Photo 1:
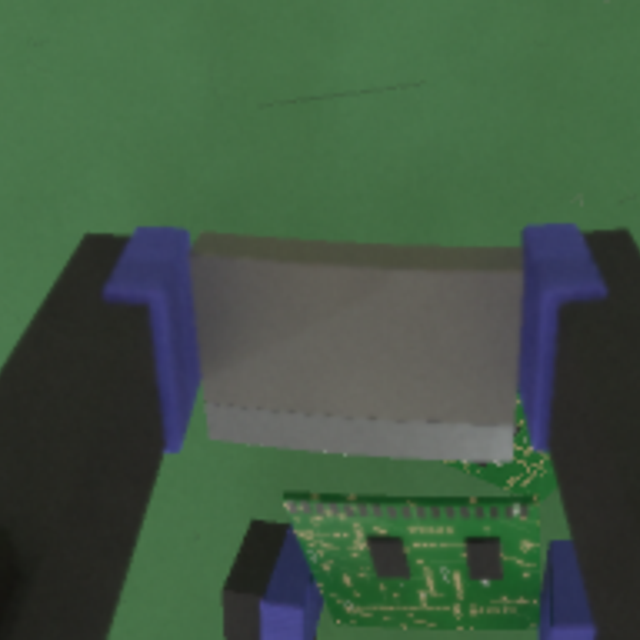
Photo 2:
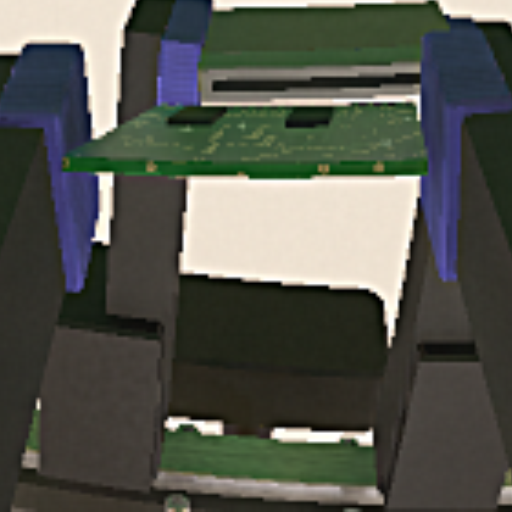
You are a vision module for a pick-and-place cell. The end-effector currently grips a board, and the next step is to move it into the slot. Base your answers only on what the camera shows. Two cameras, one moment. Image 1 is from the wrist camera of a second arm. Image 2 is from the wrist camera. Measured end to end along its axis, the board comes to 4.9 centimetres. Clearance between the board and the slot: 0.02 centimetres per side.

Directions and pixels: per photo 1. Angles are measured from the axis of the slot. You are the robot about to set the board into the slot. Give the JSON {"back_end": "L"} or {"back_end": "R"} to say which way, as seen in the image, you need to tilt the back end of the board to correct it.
{"back_end": "L"}

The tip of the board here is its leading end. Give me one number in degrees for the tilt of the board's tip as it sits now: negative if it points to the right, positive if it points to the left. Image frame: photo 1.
+6°

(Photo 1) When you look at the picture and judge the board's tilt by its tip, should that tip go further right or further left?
The tip should go further right.

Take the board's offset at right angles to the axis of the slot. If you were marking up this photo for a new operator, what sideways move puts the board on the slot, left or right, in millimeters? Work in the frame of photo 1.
Left, 6 mm

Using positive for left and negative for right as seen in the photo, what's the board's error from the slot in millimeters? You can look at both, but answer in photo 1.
-6 mm

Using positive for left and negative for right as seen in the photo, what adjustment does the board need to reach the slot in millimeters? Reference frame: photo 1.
+6 mm

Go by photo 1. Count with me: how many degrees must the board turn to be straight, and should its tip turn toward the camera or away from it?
15 degrees, away from the camera.

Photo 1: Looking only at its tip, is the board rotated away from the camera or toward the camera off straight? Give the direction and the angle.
Toward the camera, 15°
